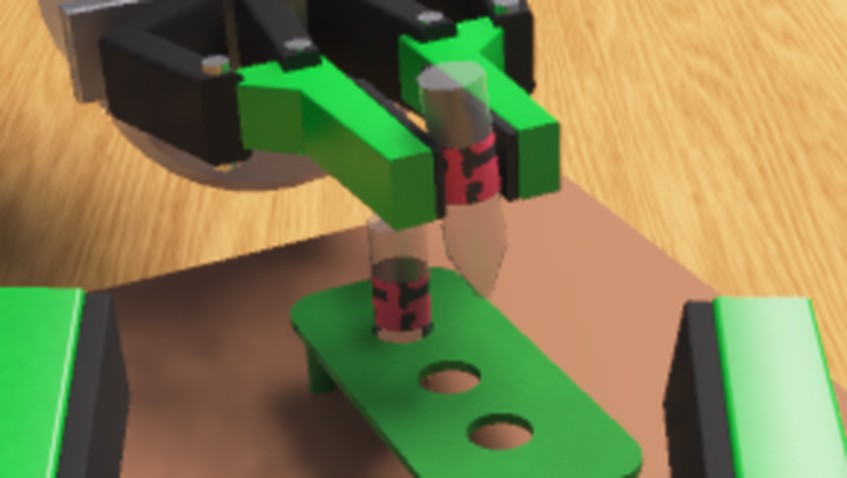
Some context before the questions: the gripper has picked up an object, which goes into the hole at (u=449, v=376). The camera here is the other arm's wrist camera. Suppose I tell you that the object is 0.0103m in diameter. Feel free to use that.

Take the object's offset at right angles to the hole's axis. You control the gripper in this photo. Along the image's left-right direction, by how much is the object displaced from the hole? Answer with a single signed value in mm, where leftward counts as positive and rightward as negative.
-6.5 mm
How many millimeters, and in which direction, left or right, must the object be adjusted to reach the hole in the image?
6.5 mm, left
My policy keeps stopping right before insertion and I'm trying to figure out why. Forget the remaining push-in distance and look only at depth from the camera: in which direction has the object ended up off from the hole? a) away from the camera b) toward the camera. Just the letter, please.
b
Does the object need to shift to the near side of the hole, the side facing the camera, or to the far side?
far
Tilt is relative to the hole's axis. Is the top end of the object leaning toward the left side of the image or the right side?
Left side
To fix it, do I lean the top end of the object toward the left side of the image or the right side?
Right side
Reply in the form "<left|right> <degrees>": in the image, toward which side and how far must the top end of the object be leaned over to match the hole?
right 5.6
